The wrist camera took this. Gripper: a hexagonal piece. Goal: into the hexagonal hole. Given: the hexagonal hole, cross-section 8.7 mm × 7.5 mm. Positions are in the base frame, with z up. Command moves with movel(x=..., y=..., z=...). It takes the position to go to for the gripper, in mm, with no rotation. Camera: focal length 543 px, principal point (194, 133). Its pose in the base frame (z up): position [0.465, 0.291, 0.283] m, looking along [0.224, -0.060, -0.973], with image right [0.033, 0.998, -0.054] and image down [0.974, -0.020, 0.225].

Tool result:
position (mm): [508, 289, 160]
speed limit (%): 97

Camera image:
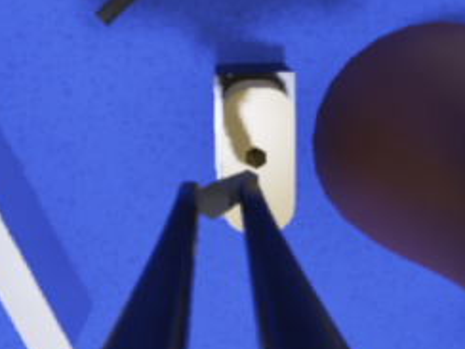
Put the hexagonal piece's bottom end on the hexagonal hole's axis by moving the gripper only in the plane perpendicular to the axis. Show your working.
Now at [508, 289, 160]
Move by [-2, 4, 0]
x: 508 - 2 = 506
y: 289 + 4 = 293
z: 160 + 0 = 160
So: movel(x=506, y=293, z=160)
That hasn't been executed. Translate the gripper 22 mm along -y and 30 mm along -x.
movel(x=478, y=267, z=160)
